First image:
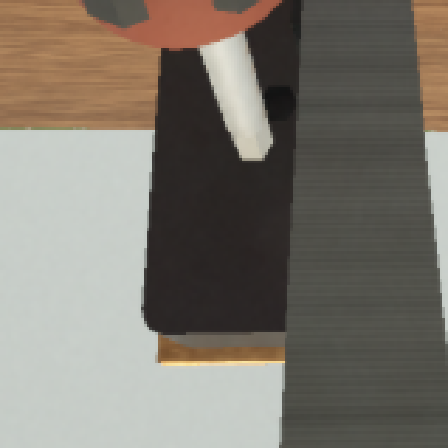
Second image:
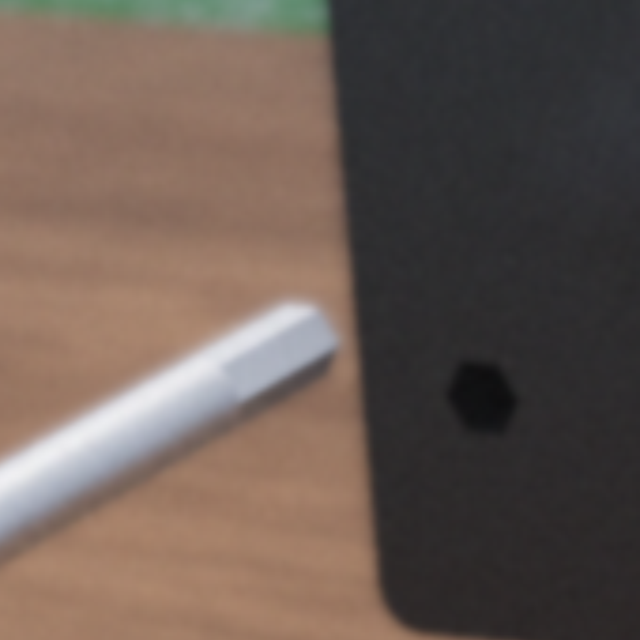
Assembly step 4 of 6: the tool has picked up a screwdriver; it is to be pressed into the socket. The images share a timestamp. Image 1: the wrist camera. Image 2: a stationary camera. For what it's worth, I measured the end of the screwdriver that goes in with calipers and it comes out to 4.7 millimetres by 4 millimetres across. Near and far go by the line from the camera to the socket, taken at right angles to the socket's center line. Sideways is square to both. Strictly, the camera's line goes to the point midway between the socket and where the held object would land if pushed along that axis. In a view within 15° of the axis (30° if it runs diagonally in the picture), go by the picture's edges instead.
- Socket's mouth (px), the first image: (278, 103)
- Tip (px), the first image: (253, 142)
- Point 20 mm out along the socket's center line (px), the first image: (255, 67)
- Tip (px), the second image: (310, 338)
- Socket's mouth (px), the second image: (482, 398)
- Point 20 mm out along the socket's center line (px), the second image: (304, 488)
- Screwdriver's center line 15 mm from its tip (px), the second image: (151, 430)
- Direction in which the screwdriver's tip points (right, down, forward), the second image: [0.49, -0.36, 0.79]
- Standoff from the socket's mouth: 18.1 mm
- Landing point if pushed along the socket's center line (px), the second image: (472, 264)
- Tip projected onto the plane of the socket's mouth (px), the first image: (274, 169)
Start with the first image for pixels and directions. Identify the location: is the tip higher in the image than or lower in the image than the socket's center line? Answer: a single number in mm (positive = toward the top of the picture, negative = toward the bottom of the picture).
-8.4
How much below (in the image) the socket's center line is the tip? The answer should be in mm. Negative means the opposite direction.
8.4
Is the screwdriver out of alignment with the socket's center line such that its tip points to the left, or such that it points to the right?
Left
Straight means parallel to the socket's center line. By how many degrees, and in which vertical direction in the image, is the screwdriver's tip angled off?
5° down
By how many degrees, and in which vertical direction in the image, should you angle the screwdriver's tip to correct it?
5° up
